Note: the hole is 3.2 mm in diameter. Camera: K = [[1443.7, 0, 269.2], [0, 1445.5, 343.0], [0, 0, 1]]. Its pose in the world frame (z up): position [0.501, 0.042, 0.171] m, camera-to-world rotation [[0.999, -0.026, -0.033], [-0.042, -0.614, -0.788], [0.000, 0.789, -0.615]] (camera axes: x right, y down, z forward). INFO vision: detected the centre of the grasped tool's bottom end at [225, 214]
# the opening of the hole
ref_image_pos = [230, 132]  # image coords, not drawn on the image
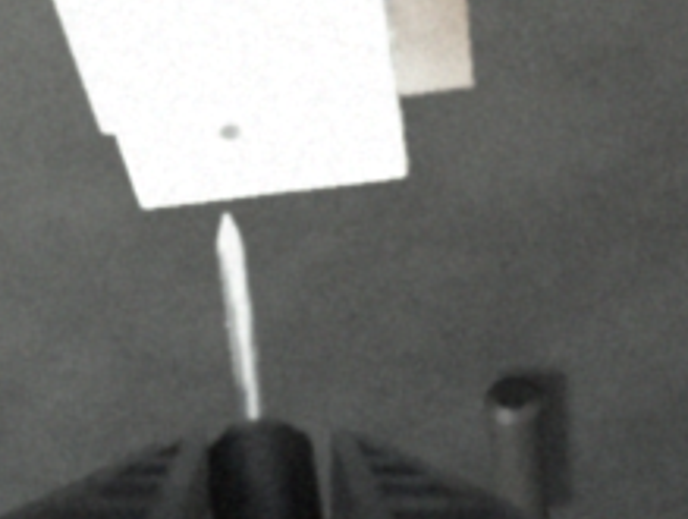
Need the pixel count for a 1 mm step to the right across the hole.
9.3
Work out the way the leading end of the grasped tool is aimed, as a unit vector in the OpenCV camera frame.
[-0.13, -0.87, 0.47]
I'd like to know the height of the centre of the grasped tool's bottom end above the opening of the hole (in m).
0.002 m
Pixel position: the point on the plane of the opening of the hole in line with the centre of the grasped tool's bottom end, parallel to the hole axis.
[226, 198]
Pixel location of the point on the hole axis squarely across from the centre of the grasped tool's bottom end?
[230, 148]
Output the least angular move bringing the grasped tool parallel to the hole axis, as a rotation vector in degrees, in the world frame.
[-10, -7, 0]
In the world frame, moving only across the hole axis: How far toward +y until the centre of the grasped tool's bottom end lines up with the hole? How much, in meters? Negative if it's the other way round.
0.010
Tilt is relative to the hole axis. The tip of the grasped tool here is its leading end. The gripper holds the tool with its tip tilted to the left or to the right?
The tip is tilted to the left.
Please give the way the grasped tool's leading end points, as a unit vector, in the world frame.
[-0.12, 0.17, -0.98]
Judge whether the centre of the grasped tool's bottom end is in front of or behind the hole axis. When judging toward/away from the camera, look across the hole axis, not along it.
Behind
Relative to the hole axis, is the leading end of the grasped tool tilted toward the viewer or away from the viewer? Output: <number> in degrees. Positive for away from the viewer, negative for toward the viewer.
-9
